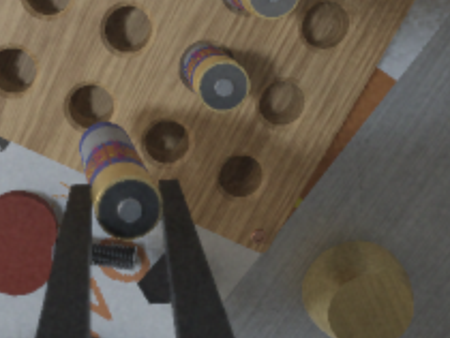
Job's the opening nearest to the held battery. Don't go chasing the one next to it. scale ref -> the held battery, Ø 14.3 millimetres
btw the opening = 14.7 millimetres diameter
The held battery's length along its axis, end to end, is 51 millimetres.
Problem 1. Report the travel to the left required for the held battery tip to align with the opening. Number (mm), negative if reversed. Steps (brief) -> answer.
Leading end at [104, 146], opening at [91, 108]
Gap along the axis ≈ 32.0 mm
Pushed straight in, it lands at [105, 119]
Its miss has a component of 14.7 px to the right
Scale that way ≈ 3.09 px/mm
Offset = 14.7 / 3.09 = 4.8 mm
Answer: 4.8
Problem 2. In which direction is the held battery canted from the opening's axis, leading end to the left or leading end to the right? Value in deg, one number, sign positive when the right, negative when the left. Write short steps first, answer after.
Leading end at [104, 146]
50 mm back along its center line: [129, 209]
If it were straight, that would be at [102, 212]
The difference has a component of 26.9 px to the right
At about 4.85 px/mm, that's 26.9 / 4.85 = 5.5 mm
Its tail end leans asin(5.5 / 50) = 6° that way, so its leading end points to the left
Answer: -6
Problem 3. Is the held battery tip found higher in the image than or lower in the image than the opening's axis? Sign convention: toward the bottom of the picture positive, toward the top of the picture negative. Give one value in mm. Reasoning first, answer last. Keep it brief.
Leading end at [104, 146], opening at [91, 108]
Gap along the axis ≈ 32.0 mm
Pushed straight in, it lands at [105, 119]
Its miss has a component of 11.5 px toward the bottom of the picture
Scale that way ≈ 3.01 px/mm
Offset = 11.5 / 3.01 = 3.8 mm
Answer: 3.8
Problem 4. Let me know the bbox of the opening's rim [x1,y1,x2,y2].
[68, 85, 113, 130]
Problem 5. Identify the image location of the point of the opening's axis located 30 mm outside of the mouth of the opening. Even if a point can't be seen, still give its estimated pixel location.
[87, 131]
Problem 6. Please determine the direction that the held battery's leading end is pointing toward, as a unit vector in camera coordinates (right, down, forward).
[-0.10, -0.26, 0.96]
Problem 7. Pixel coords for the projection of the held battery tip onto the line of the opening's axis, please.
[87, 133]
